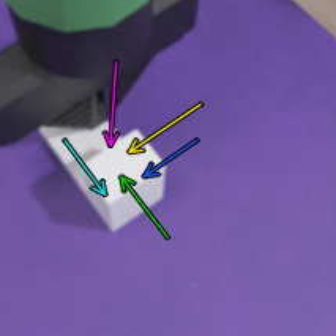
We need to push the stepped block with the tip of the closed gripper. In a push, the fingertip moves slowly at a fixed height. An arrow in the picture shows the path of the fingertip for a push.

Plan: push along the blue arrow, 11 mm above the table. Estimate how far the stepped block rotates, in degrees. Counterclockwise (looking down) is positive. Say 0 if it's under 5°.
-29
